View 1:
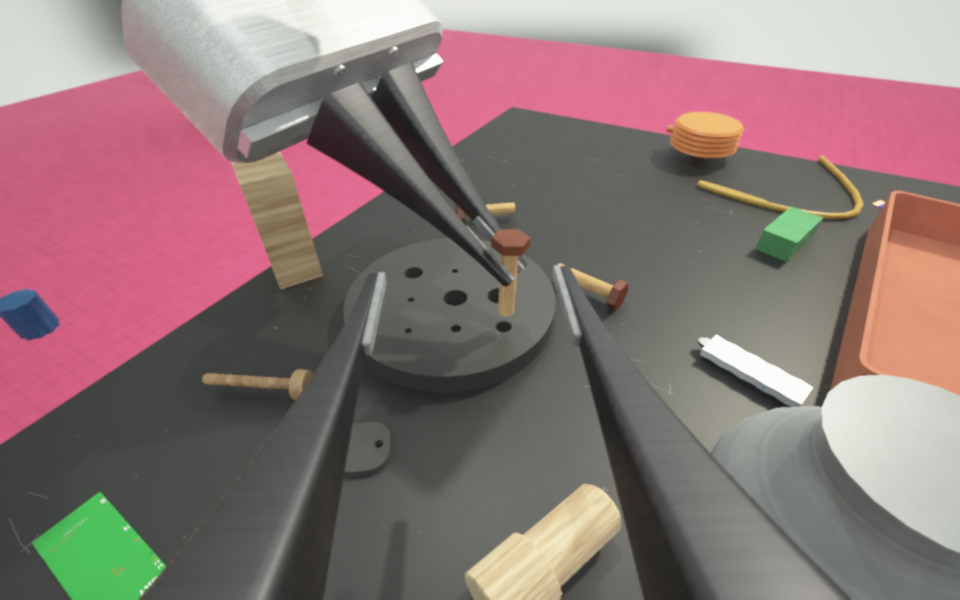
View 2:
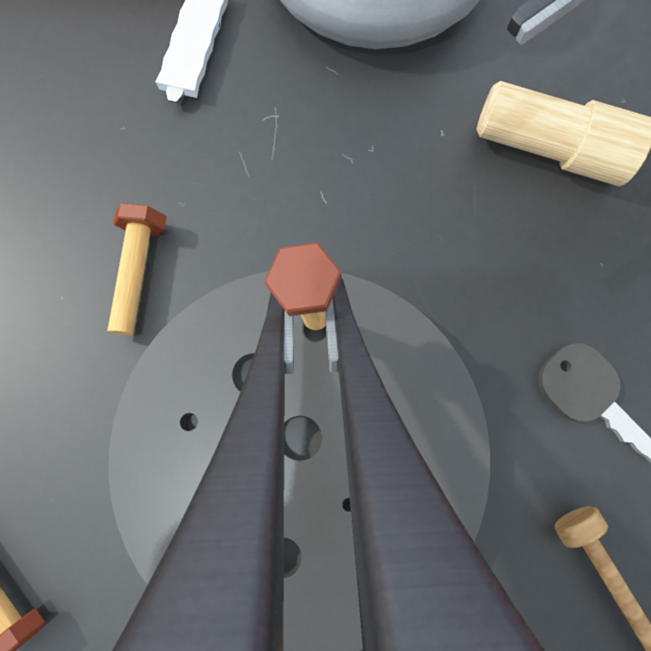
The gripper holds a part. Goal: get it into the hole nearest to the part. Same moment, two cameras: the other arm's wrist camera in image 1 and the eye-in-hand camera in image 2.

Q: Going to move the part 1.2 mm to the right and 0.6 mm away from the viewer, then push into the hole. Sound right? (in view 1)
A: No. That move goes the wrong way. Tilt the part's tail end 4 deg toward the viewer, pivoting on its lower end. Move the part 1.2 mm to the left and 0.6 mm away from the viewer. Then slide it straight in.
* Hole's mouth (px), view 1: (503, 326)
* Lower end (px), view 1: (505, 311)
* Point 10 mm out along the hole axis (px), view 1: (503, 312)
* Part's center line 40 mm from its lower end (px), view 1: (510, 245)
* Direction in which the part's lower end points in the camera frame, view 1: [-0.02, 0.79, 0.61]
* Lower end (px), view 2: (315, 317)
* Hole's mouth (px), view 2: (316, 328)
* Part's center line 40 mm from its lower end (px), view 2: (304, 281)
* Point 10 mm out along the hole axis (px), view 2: (316, 322)
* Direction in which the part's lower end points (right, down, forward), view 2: [0.06, 0.21, 0.98]
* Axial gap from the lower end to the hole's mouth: 11.4 mm
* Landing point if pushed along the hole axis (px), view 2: (315, 324)
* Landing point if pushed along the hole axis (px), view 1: (505, 327)
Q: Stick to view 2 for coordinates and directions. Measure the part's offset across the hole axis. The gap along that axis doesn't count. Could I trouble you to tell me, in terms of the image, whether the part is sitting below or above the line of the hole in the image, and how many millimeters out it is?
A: Above, 1.3 mm
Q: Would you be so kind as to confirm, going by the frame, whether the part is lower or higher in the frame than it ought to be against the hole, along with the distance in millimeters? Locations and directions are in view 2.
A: Higher, 1.3 mm
